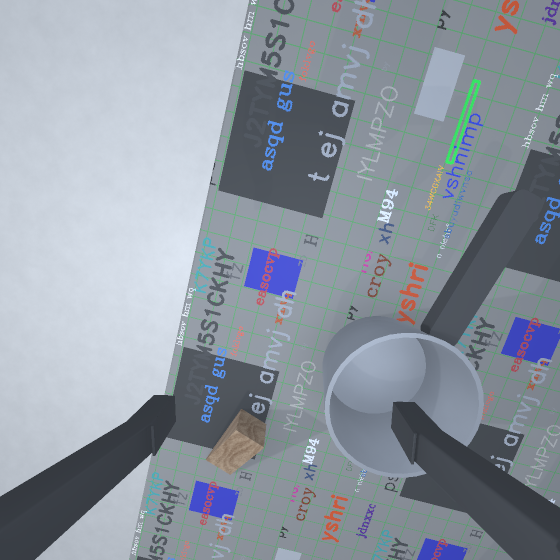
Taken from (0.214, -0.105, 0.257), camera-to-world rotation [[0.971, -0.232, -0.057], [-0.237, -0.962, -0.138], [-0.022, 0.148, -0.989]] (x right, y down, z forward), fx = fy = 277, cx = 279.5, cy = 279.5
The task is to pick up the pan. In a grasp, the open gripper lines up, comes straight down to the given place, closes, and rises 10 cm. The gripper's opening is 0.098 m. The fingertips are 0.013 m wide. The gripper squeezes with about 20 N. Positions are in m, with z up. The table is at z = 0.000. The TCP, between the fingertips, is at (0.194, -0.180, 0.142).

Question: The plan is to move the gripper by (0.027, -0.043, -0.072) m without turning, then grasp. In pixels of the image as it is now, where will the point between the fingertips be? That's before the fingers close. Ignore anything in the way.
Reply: (333, 395)

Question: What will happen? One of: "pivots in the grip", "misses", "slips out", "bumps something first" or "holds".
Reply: misses
